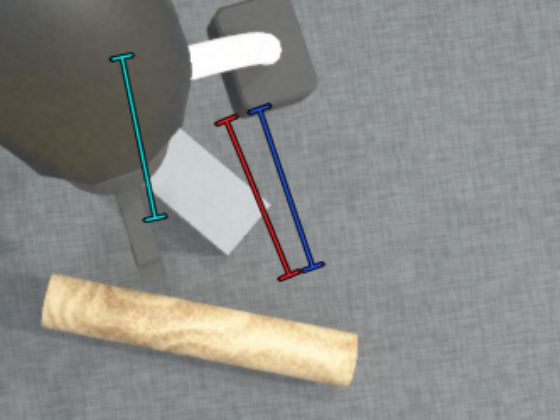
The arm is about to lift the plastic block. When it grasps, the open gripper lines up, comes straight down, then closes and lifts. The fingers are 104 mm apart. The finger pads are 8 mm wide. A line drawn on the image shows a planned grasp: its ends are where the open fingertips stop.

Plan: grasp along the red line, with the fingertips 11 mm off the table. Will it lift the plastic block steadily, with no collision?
No.
